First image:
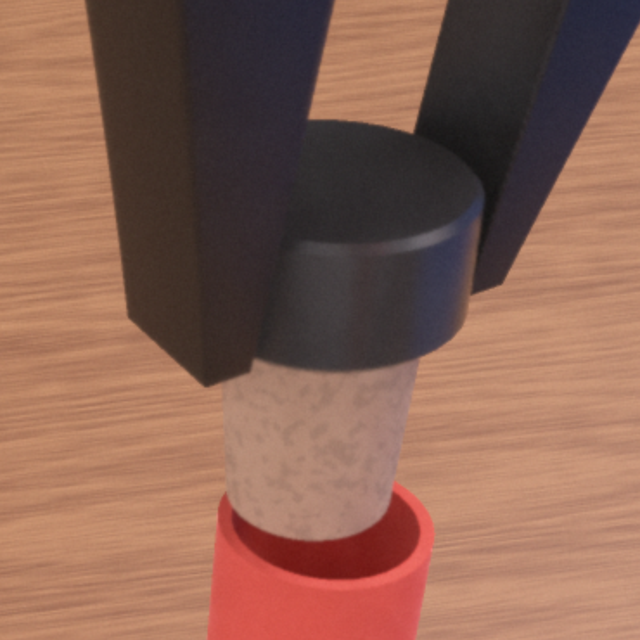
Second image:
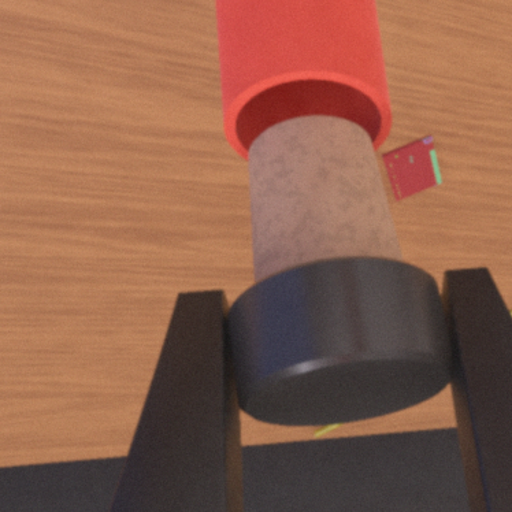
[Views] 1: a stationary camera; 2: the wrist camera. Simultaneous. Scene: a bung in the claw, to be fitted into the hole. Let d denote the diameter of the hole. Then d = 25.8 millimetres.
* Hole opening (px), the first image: (325, 521)
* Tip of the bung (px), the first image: (307, 489)
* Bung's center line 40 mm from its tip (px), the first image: (329, 225)
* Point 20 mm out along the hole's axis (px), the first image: (342, 396)
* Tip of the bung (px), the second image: (310, 154)
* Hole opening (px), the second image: (309, 127)
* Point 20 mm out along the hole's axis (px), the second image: (320, 227)
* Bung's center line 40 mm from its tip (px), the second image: (343, 360)
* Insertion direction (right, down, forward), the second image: [-0.13, -0.94, 0.31]
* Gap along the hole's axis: 3 mm
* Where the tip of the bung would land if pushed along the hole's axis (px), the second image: (309, 142)
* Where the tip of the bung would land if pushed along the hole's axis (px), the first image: (305, 504)

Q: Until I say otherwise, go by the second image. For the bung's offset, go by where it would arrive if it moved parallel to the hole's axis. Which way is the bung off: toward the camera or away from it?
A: Away from the camera, 4 mm.

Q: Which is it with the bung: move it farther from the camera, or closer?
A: Move it closer to the camera, 4 mm.

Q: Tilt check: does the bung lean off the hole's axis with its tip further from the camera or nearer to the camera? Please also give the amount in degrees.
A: 0°

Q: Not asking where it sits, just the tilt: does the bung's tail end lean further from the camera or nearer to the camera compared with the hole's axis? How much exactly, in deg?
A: 0°

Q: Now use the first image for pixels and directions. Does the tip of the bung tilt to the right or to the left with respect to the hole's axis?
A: Right
